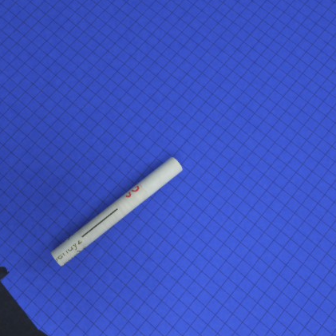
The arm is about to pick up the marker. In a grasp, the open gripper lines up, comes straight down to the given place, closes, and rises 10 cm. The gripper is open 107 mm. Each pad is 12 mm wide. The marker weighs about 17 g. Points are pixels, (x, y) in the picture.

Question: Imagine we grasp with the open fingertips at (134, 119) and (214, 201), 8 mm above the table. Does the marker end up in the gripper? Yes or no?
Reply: Yes
